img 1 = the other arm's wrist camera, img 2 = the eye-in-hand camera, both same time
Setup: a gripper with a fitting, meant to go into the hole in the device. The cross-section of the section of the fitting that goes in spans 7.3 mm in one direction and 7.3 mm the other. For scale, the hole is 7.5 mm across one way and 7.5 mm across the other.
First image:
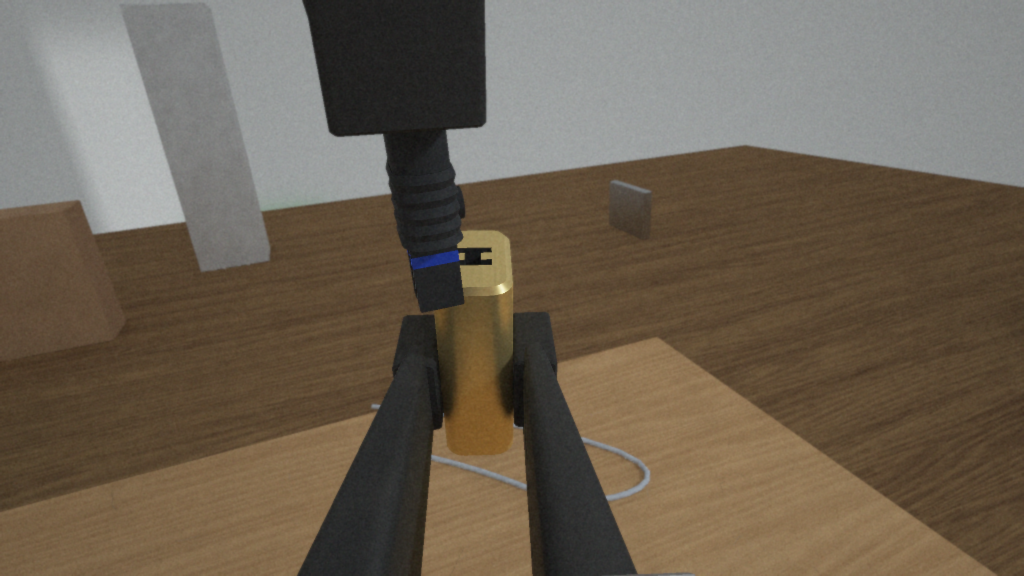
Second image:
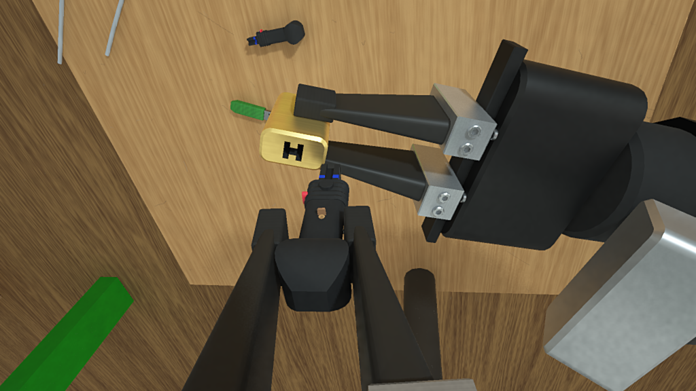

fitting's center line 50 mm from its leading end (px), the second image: [316, 265]
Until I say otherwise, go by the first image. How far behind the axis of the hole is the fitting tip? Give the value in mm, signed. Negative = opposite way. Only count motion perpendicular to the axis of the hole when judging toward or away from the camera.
-16
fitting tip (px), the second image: [331, 171]
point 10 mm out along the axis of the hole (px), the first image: [470, 208]
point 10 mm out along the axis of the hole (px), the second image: [289, 164]
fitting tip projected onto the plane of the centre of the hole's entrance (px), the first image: [439, 301]
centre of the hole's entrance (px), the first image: [472, 256]
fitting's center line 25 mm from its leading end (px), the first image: [416, 152]
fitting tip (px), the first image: [439, 298]
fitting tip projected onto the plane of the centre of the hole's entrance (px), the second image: [331, 170]
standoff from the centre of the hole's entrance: 1 mm
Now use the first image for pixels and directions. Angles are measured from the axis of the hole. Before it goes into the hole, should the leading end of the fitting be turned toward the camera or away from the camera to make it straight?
away
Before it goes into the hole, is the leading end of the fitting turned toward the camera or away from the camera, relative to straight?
toward
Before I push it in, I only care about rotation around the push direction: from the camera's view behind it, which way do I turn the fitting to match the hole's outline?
Clockwise
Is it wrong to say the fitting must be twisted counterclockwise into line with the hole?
Yes
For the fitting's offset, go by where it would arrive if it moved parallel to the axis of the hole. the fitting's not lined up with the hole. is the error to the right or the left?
to the left
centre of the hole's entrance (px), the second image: [293, 151]
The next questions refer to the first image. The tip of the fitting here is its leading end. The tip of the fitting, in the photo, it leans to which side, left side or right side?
right
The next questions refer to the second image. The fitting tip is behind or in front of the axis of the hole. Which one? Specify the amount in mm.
behind, 6 mm
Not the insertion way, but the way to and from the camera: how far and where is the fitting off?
6 mm too far from the camera
